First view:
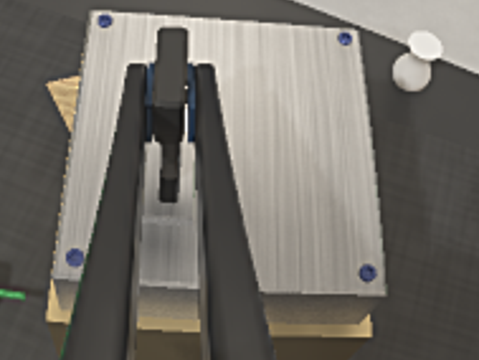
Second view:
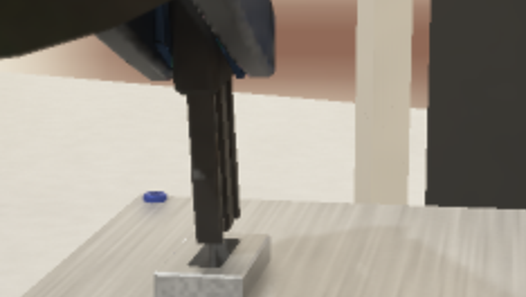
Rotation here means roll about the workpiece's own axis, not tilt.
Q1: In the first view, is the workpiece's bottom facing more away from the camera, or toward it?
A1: Away
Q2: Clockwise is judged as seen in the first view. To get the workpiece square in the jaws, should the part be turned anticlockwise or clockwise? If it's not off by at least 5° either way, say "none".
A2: none
